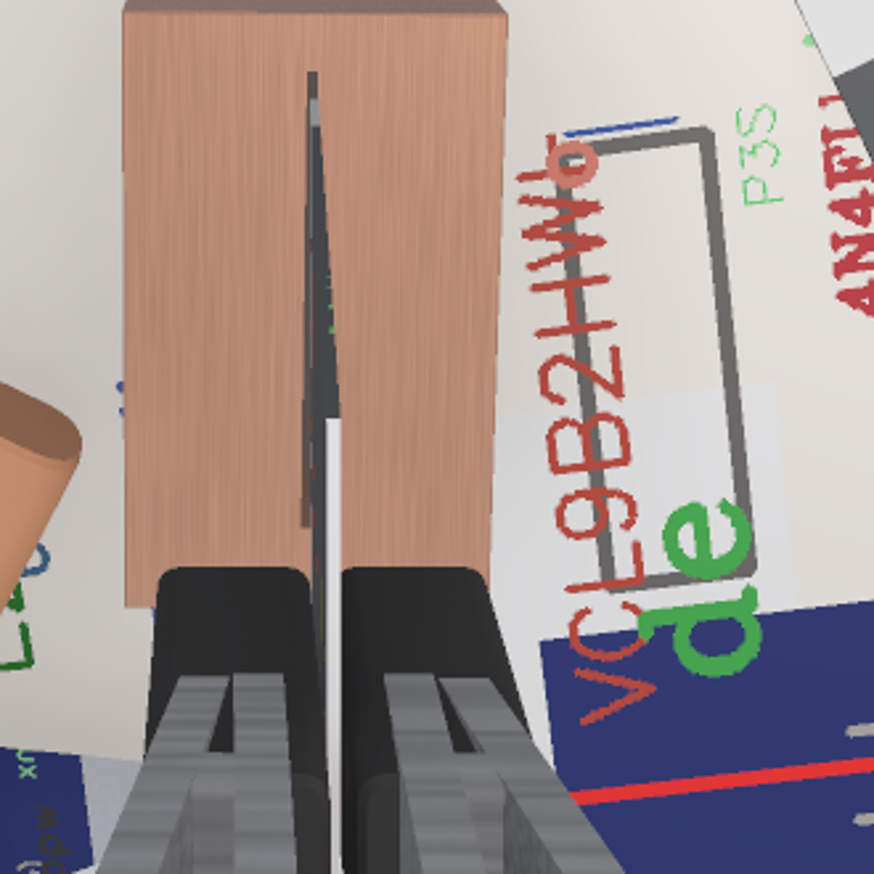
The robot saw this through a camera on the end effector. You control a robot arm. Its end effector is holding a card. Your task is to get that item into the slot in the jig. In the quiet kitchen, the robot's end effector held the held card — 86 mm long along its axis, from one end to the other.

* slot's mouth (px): (309, 305)
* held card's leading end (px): (314, 346)
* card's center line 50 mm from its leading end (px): (322, 564)
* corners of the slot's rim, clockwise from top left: (306, 81), (317, 81), (311, 519), (300, 519)
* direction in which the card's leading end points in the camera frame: [0.07, -0.19, 0.98]
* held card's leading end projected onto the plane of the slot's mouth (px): (309, 306)

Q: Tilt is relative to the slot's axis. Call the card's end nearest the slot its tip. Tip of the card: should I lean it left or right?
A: Left.

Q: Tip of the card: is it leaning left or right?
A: Right.

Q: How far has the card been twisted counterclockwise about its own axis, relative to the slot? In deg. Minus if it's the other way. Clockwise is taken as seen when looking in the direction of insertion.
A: 1

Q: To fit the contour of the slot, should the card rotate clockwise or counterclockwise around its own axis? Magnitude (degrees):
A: clockwise, 1°

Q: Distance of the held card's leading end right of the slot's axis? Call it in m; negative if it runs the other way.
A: 0.0000

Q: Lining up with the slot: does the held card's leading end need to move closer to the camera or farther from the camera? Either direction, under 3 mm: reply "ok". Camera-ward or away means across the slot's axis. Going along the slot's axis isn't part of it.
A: ok
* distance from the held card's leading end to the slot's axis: 0.0001 m
